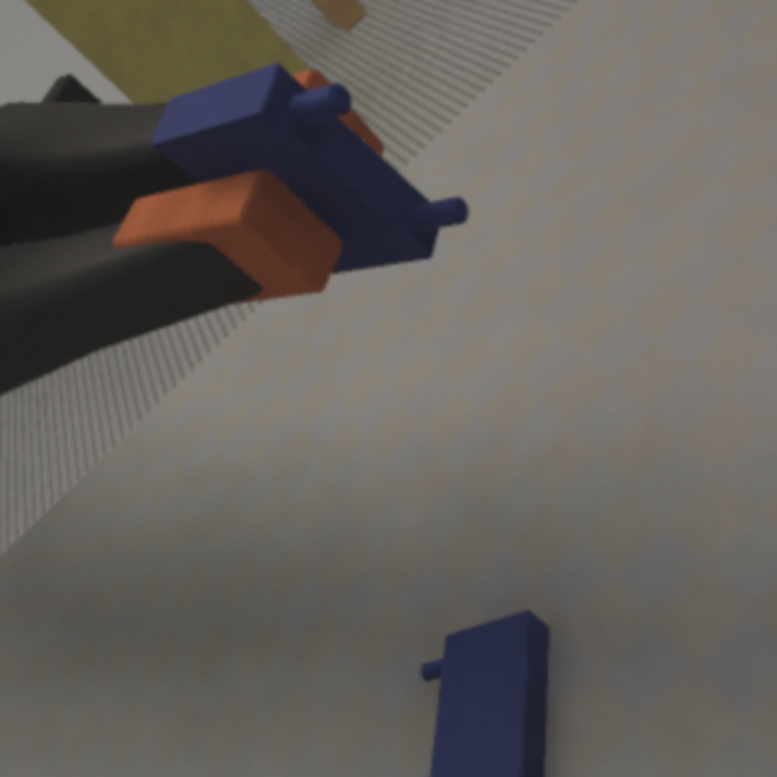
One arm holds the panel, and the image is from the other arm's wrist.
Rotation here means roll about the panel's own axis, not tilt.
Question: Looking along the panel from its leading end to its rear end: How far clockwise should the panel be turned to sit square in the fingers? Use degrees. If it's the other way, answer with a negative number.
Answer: 6
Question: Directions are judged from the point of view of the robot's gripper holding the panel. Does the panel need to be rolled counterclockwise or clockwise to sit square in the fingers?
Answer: Counterclockwise
